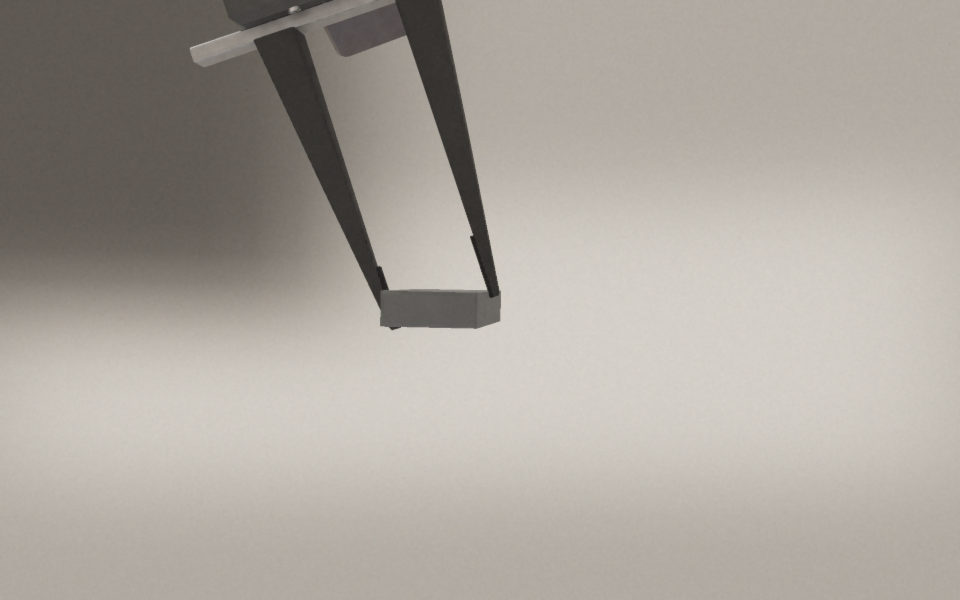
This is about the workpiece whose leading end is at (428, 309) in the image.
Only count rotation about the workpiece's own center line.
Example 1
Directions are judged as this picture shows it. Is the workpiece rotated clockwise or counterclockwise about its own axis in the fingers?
clockwise
